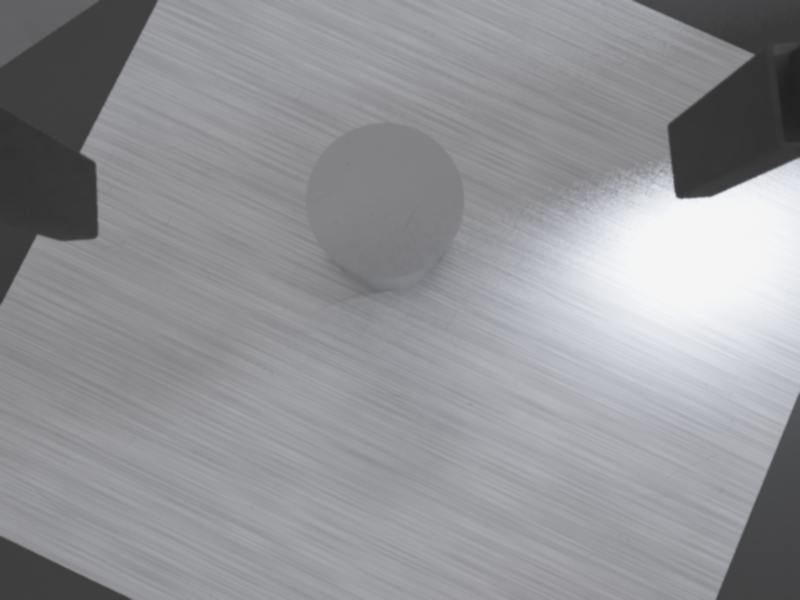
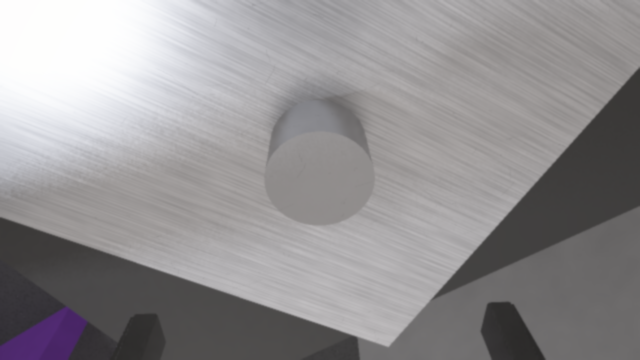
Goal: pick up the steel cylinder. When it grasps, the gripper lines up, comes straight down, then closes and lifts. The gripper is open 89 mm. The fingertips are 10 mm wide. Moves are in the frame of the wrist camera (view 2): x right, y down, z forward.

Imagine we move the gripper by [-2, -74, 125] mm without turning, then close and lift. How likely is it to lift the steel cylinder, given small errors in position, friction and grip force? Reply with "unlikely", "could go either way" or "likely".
unlikely
